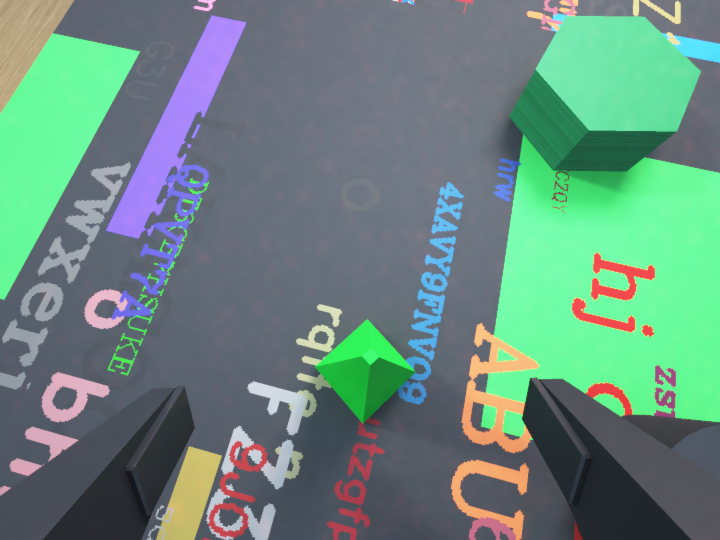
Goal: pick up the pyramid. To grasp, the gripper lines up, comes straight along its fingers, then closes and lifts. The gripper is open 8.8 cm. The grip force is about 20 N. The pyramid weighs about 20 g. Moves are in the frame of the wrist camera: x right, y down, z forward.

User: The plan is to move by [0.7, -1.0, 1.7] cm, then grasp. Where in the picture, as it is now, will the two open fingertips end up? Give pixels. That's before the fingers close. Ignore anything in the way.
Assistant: [238, 353] and [523, 347]

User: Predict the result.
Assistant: It's held firmly, and lifts cleanly.

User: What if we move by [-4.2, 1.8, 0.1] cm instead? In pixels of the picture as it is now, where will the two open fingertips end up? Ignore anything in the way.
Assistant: [31, 473] and [365, 464]

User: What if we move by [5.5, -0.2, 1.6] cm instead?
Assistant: [395, 381] and [681, 374]

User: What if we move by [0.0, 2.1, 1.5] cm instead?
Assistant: [213, 456] and [503, 449]

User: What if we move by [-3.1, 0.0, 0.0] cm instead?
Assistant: [73, 406] and [409, 398]
